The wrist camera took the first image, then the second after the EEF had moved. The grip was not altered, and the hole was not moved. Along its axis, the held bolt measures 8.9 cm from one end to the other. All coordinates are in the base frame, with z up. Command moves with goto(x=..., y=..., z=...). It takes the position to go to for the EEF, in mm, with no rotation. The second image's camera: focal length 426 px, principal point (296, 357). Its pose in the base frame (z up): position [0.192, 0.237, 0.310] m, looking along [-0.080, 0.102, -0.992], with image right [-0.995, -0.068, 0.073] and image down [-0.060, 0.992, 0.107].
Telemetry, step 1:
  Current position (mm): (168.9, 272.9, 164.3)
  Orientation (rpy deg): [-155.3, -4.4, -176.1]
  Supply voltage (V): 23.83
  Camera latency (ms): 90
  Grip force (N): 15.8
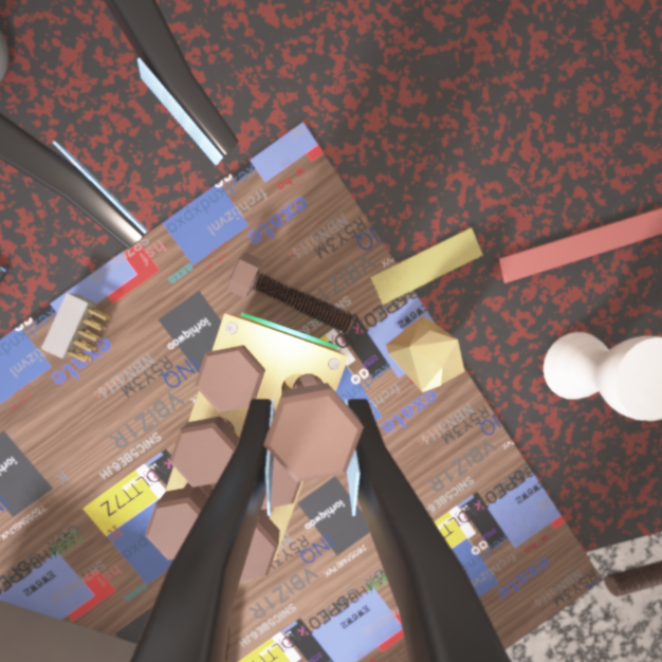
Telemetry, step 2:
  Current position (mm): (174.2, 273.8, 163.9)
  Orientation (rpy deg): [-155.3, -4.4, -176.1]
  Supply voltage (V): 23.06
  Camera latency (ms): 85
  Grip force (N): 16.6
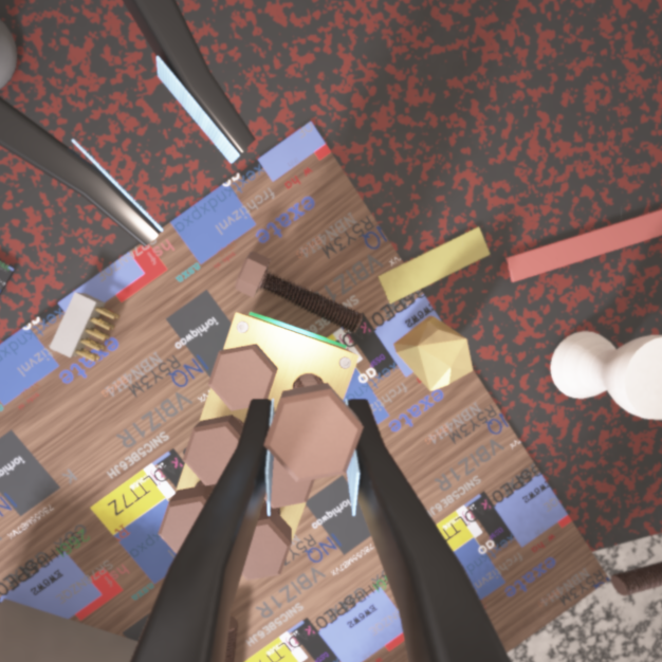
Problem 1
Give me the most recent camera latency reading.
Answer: 85 ms

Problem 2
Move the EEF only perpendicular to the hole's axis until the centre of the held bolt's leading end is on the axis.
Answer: goto(x=174.2, y=273.8, z=163.9)

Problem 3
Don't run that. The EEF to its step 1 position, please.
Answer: goto(x=168.9, y=272.9, z=164.3)
